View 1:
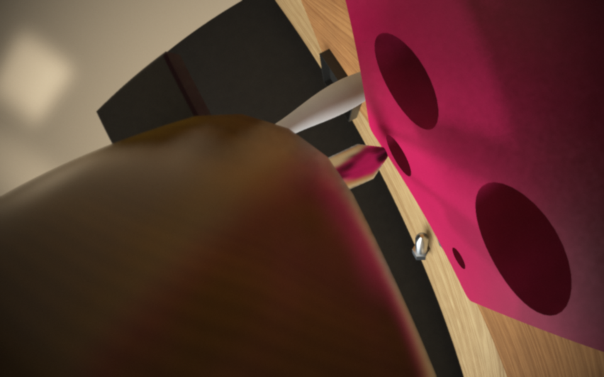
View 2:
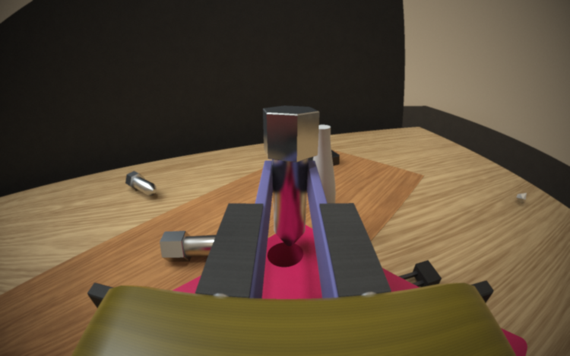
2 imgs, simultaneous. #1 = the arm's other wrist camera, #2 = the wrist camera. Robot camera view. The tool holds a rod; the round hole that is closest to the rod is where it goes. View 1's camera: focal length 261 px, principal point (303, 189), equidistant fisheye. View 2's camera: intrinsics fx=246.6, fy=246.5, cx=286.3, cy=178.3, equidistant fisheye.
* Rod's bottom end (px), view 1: (385, 152)
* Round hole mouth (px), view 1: (398, 155)
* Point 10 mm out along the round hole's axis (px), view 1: (383, 164)
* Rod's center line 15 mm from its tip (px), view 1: (361, 162)
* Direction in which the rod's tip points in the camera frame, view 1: [0.90, -0.42, -0.14]
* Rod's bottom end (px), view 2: (289, 243)
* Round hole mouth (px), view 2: (285, 254)
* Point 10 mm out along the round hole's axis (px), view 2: (284, 243)
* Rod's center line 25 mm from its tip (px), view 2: (289, 214)
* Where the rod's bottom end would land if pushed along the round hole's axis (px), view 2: (289, 247)
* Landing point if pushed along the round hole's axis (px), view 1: (392, 148)
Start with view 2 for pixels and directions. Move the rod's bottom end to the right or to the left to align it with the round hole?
Left
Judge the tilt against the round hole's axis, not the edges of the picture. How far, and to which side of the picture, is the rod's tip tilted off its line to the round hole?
4° to the left
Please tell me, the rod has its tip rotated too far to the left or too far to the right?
Too far to the left.
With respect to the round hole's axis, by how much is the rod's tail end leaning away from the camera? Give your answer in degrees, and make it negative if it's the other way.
2
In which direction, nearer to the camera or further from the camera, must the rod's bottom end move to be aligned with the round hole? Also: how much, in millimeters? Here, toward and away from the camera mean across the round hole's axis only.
6.1 mm nearer
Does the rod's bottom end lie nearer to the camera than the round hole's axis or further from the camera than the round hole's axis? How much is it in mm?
6.1 mm further
